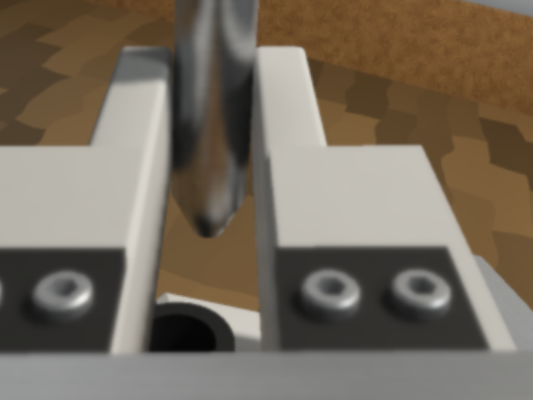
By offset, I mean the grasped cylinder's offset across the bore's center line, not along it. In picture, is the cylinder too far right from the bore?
Yes
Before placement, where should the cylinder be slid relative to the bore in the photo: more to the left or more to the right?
It should be slid more to the left.
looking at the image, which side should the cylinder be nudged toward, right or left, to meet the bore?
left
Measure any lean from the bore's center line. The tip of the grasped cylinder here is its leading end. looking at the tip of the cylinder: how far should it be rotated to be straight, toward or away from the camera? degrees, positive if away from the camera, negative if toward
-2°
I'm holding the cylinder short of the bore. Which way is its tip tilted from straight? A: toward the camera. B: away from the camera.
B
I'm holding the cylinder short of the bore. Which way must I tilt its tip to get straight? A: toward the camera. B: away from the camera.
A
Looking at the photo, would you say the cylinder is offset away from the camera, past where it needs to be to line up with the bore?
Yes
